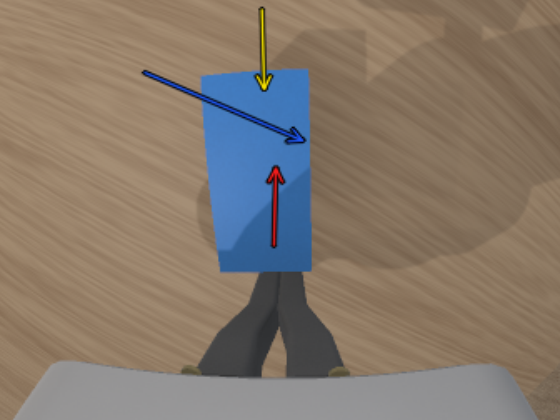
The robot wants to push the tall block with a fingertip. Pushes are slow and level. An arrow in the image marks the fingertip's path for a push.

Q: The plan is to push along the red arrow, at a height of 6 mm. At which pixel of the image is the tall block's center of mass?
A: (271, 153)

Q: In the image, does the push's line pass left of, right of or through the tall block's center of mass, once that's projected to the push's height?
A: Through it

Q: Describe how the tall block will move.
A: It slides along with almost no turn.
